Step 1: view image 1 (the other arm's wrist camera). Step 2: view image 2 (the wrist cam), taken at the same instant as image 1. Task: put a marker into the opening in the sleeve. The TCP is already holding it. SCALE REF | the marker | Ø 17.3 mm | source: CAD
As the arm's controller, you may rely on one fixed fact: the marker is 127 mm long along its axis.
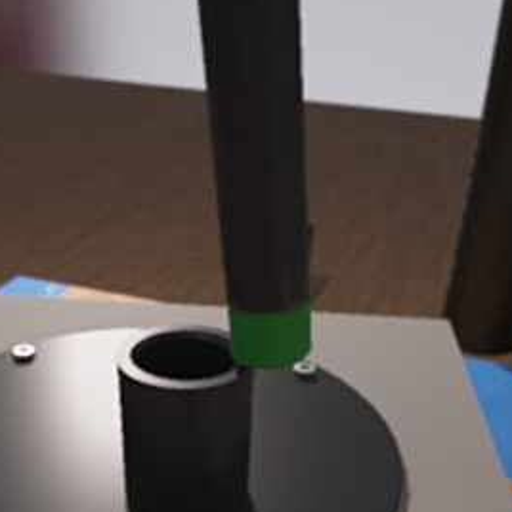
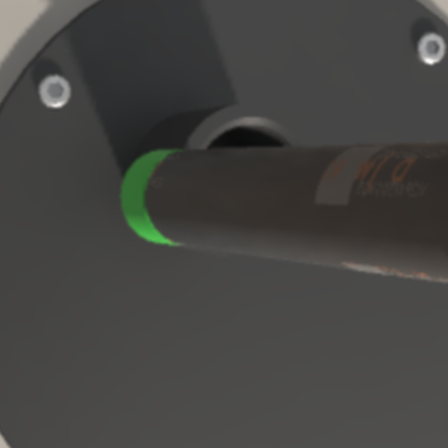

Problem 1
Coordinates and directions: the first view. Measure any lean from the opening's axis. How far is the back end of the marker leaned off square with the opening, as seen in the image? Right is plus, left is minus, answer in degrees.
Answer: -7°
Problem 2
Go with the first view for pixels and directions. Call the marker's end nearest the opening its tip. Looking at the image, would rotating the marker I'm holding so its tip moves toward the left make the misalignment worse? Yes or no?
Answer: No
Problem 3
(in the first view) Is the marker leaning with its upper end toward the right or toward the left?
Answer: Its upper end is leaning toward the left.
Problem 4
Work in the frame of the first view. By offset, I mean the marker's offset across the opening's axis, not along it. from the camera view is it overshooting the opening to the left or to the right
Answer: to the right
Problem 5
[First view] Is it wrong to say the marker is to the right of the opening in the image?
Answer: No
